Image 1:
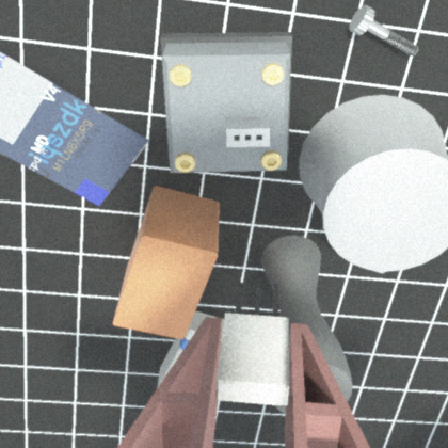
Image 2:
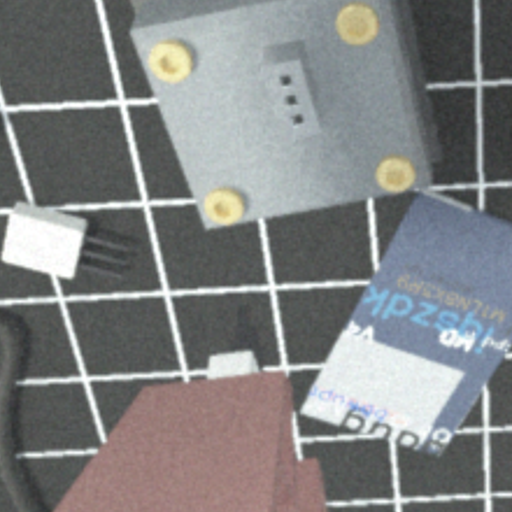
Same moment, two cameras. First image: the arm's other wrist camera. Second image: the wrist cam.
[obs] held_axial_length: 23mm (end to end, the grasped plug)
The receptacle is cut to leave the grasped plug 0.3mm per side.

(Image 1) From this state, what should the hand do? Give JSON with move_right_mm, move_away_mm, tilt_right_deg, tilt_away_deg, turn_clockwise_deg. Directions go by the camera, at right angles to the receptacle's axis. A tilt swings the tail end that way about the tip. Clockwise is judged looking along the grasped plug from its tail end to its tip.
{"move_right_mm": 0.0, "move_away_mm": 0.2, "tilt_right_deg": 6, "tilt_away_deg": 2, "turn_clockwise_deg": -2}
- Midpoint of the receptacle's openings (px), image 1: (248, 137)
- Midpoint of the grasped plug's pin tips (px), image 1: (258, 285)
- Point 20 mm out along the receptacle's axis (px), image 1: (250, 175)
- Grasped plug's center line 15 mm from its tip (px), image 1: (254, 351)
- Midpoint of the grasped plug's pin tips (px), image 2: (253, 329)
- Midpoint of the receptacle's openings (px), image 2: (291, 101)
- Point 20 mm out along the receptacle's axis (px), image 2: (281, 164)
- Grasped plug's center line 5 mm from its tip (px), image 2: (249, 360)
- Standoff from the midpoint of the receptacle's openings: 59 mm
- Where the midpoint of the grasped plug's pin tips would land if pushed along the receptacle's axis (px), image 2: (290, 101)
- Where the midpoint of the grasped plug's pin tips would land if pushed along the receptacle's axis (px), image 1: (248, 137)
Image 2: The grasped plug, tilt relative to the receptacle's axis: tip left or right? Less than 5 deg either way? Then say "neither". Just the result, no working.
neither
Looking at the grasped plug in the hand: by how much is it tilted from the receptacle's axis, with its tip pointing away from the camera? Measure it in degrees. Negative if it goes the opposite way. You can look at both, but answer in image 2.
-6
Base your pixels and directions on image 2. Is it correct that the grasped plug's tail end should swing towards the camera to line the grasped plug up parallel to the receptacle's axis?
Yes
